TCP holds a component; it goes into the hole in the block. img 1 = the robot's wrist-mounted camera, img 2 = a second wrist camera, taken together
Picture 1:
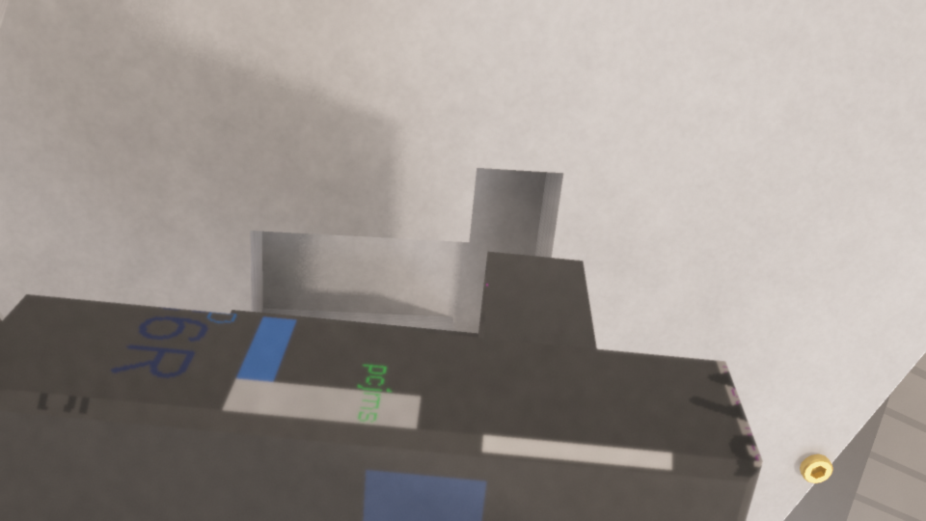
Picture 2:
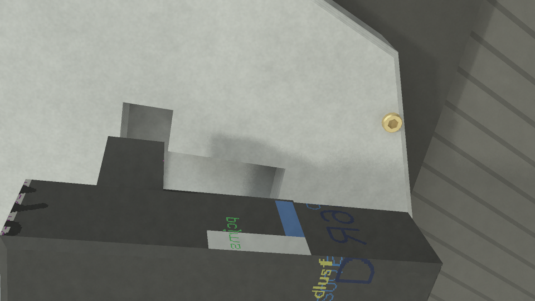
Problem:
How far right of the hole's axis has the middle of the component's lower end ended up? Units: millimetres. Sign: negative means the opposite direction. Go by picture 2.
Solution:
0
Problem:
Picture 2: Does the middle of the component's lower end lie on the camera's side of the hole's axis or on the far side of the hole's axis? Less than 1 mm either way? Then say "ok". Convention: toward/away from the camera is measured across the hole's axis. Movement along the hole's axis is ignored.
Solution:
Camera's side
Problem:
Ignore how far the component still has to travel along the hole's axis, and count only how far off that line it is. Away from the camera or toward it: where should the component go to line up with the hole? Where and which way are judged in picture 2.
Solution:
Away from it
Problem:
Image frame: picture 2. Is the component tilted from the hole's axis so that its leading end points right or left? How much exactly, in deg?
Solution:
Left, 6°
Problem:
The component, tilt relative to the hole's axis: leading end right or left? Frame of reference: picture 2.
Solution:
Left
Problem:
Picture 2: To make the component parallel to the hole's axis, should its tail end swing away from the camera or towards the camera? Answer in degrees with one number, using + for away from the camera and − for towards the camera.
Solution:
0
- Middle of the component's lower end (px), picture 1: x=397, y=384
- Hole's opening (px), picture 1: x=399, y=300
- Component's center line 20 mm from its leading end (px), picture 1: x=377, y=498
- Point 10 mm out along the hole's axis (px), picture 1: x=399, y=339
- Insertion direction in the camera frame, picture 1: [-0.06, -0.46, 0.89]
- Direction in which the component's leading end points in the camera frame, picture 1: [0.04, -0.45, 0.89]
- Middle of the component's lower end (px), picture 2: x=196, y=224
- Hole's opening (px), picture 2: x=198, y=189
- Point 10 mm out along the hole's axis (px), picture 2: x=196, y=212
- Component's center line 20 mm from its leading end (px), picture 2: x=200, y=289
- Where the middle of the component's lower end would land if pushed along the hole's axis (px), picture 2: x=200, y=183
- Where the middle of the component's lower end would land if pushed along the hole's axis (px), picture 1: x=397, y=311
